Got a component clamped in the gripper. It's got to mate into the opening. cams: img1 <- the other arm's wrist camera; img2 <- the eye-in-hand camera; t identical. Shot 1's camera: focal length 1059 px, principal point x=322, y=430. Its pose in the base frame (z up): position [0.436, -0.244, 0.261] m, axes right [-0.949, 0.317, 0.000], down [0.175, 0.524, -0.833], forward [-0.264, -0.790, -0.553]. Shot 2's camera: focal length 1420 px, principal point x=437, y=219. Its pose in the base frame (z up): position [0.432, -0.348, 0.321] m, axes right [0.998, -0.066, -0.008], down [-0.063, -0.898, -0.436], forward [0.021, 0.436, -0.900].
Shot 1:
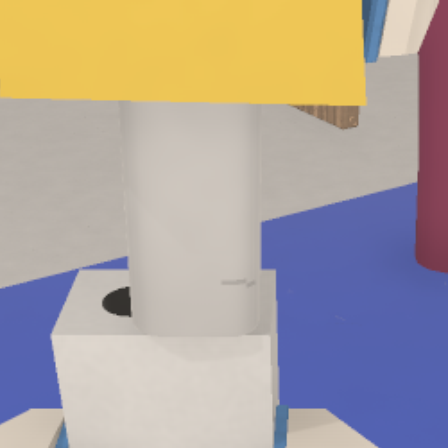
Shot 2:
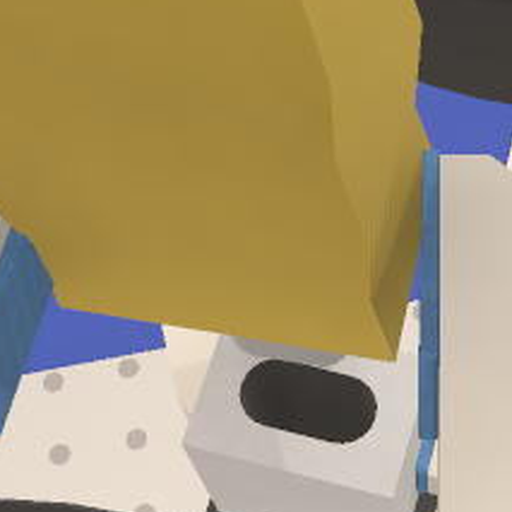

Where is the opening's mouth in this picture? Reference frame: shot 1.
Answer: x=169, y=300
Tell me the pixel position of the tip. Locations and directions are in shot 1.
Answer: x=196, y=324
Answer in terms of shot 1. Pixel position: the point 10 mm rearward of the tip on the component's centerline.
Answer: x=192, y=187
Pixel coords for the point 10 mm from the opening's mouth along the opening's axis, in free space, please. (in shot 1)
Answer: x=157, y=170
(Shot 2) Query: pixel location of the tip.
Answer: x=292, y=336
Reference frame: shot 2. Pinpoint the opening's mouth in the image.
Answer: x=308, y=400
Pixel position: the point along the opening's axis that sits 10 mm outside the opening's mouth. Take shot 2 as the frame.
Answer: x=294, y=349
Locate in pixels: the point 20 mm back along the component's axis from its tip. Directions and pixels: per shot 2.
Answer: x=244, y=216
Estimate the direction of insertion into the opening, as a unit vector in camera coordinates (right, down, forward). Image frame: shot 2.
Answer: [0.01, 0.44, 0.90]
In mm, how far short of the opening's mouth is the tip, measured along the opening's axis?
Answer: 0.3 mm
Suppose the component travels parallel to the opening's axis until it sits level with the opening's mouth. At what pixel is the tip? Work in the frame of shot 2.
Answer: x=293, y=337
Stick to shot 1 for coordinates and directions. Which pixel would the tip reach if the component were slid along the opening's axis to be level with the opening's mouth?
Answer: x=196, y=328
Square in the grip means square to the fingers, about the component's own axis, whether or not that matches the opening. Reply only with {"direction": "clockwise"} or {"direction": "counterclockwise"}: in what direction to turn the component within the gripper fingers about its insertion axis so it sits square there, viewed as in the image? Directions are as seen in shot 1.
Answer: {"direction": "counterclockwise"}
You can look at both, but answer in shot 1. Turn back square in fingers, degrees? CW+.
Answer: -10.5°
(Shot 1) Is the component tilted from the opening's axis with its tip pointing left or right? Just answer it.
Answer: Left
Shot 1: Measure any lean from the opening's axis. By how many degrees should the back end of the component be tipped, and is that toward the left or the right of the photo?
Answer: 2.5°, toward the left.
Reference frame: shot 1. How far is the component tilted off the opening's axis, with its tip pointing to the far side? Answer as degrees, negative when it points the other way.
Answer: -1.2
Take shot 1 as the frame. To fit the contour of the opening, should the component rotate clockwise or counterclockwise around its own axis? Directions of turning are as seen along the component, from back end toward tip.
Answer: Clockwise
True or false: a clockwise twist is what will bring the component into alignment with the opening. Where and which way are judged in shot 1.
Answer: True
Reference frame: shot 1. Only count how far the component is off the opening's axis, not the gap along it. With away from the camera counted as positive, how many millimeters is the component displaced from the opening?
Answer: -4.6 mm
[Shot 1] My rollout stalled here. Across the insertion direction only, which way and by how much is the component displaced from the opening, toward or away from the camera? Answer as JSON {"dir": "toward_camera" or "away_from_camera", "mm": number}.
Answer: {"dir": "toward_camera", "mm": 4.6}
